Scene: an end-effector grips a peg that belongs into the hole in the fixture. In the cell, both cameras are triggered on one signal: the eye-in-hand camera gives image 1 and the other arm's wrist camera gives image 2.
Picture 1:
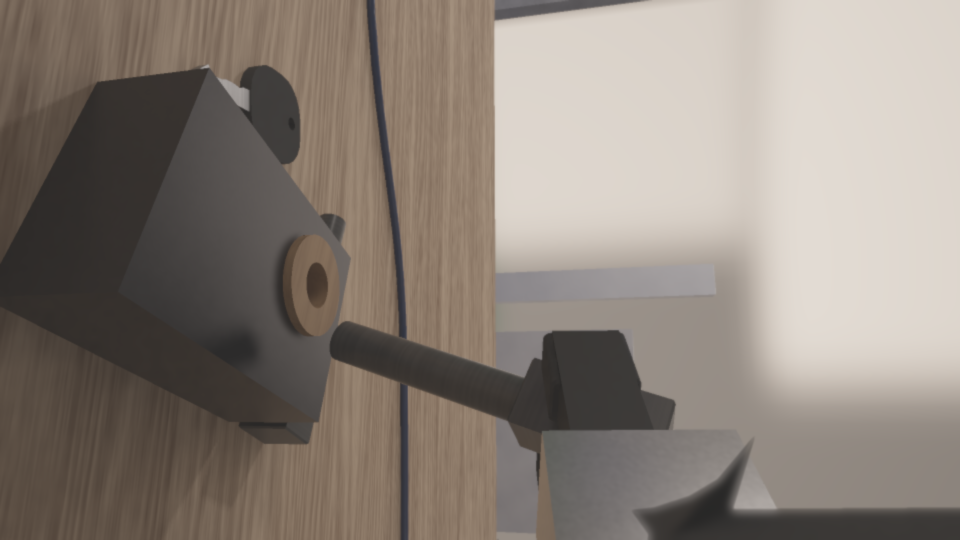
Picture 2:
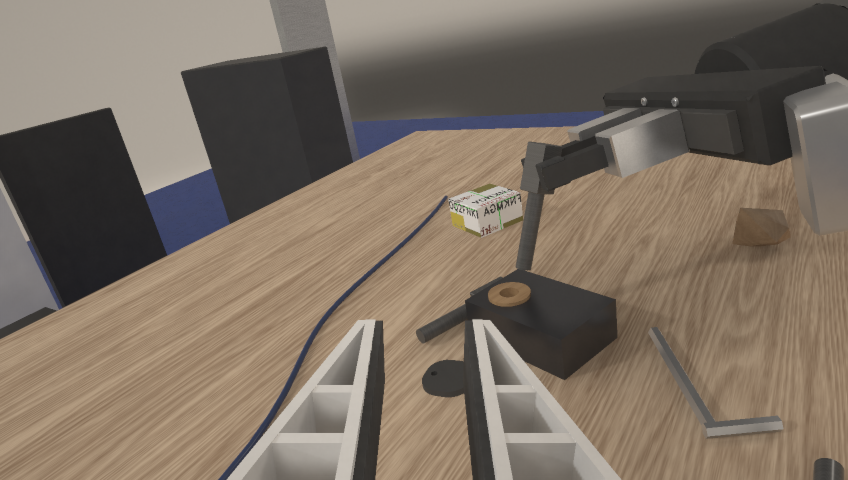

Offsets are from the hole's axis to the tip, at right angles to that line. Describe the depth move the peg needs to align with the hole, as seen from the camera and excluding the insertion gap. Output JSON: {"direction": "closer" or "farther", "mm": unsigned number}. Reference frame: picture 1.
{"direction": "farther", "mm": 6}

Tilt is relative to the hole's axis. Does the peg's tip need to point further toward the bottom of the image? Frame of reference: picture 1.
Yes

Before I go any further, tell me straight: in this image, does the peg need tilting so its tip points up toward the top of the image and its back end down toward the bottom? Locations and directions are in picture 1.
No

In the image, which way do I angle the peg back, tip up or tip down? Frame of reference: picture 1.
Tip down

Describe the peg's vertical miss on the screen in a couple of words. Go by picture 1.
Too far down

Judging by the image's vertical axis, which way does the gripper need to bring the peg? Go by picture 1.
Up

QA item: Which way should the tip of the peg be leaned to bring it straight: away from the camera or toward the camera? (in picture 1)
The tip should be leaned 12° toward the camera.
